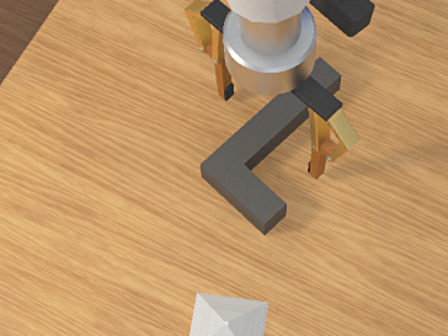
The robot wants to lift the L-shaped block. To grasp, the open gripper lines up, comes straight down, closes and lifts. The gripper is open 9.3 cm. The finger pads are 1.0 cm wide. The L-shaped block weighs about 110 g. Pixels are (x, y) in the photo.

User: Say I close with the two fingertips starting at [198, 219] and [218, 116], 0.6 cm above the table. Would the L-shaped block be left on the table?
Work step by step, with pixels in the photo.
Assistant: Way in: clear.
The fingers overlap it by 1.9 cm from their tips.
They meet a corner or a slope.
That's too steep for friction to hold.
Answer: Yes
